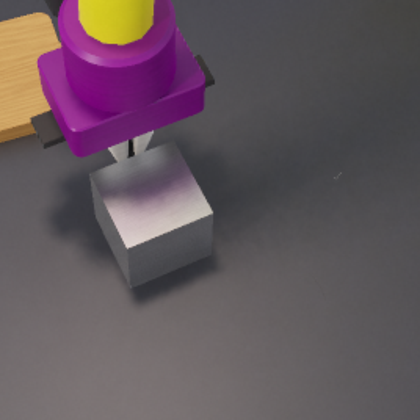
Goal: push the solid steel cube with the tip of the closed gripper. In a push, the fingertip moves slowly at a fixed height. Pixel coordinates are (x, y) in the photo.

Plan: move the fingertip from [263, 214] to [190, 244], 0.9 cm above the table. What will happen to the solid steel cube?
It slides, and turns clockwise by about 20° (seen from above).
